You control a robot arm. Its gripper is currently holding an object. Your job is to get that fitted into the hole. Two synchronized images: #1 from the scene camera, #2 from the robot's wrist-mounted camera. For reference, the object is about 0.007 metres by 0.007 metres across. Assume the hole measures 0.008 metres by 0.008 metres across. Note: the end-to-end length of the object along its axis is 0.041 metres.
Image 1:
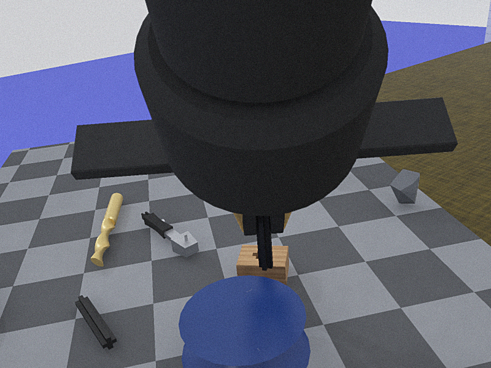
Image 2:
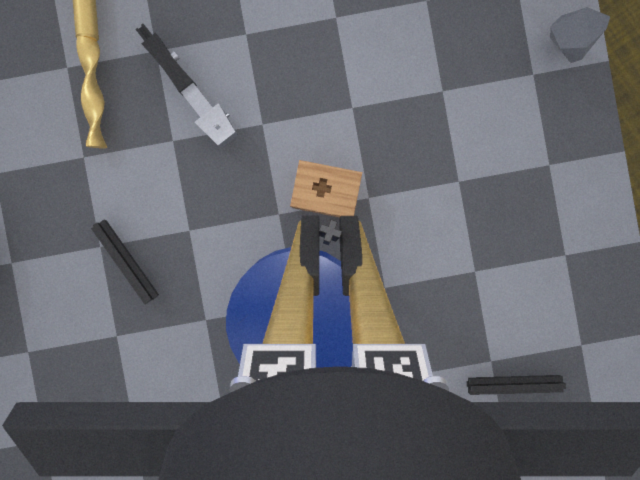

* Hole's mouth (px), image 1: [259, 254]
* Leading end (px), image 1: [266, 267]
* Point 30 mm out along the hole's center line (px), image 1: [255, 208]
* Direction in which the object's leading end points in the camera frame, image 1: [0.08, 0.91, 0.40]
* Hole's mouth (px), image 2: [321, 187]
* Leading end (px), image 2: [328, 236]
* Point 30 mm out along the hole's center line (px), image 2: [321, 178]
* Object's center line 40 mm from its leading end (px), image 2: [330, 231]
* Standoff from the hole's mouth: 6 mm
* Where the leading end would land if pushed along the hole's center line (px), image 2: [328, 236]
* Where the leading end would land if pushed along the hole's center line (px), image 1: [266, 276]
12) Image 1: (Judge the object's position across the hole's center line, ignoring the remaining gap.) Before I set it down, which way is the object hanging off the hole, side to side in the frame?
Right
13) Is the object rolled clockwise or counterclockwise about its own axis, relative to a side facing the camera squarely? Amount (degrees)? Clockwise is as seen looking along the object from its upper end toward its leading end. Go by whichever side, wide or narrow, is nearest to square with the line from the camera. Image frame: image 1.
Can't tell exactly from this view: probably between 22.0 degrees clockwise and 10.0 degrees counterclockwise. I'd look again from closer, or from another side.
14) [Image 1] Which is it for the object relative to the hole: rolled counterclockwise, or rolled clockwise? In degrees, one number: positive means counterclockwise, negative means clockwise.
-8.1
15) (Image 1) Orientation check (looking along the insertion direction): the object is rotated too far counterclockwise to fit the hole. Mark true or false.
False
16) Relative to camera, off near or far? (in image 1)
Near
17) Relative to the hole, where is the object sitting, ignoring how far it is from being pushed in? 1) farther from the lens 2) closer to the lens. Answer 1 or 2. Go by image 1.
2
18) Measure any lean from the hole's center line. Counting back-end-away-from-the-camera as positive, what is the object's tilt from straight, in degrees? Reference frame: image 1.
2.4 degrees
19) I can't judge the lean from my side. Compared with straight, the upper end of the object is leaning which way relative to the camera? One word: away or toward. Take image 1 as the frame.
away
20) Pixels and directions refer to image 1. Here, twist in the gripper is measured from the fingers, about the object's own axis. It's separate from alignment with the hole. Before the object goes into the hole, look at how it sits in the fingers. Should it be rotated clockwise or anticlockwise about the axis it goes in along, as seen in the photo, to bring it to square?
It should be rotated anticlockwise.
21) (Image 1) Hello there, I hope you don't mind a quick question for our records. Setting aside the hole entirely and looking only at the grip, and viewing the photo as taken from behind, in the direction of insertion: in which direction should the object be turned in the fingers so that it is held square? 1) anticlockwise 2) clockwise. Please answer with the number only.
1
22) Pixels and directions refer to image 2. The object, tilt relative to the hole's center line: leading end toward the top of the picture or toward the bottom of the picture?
Down
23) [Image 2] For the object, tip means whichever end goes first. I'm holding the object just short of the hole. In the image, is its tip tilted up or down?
Down
